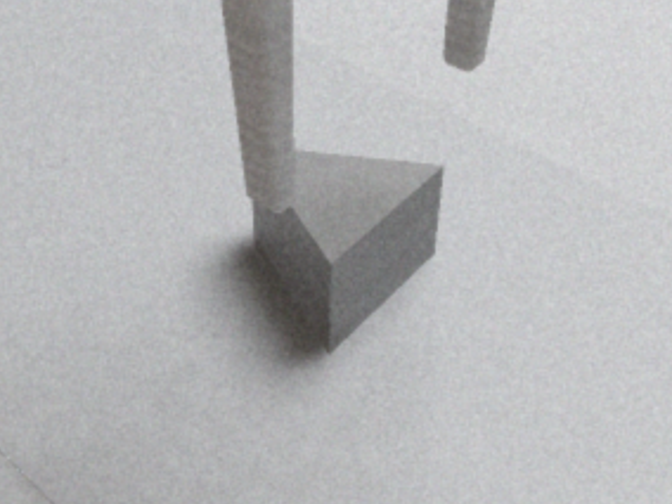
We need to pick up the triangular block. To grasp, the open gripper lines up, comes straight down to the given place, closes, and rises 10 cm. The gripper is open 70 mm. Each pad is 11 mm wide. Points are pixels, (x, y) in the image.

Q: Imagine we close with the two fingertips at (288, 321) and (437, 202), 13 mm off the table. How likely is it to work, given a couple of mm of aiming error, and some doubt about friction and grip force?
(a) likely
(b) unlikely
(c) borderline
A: c
